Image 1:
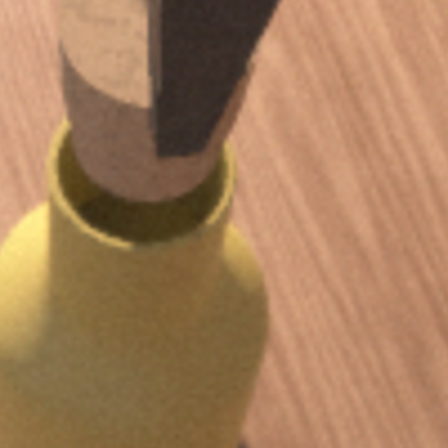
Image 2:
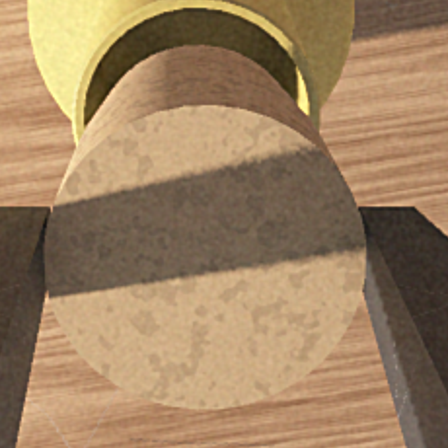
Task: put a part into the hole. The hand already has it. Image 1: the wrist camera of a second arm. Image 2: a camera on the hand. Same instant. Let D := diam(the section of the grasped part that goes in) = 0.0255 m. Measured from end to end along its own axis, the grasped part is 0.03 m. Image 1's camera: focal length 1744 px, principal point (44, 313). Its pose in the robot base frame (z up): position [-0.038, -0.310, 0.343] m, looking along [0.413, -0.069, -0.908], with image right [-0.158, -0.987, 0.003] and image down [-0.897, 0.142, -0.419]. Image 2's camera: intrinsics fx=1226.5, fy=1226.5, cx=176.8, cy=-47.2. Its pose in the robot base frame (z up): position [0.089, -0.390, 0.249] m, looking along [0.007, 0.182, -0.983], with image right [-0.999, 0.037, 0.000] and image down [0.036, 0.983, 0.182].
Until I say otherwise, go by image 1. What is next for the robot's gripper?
It's lined up and straight, so guide it straight in.
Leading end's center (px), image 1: (146, 136)
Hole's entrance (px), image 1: (142, 167)
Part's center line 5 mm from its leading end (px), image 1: (148, 118)
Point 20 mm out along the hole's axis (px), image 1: (150, 96)
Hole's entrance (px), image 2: (196, 117)
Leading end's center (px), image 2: (197, 143)
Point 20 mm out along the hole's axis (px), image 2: (199, 180)
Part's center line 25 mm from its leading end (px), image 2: (203, 237)
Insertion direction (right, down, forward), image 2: [0.00, -0.18, 0.98]
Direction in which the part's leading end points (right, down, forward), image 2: [0.00, -0.18, 0.98]
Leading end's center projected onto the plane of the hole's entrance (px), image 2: (196, 116)
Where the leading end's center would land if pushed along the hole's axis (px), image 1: (143, 167)
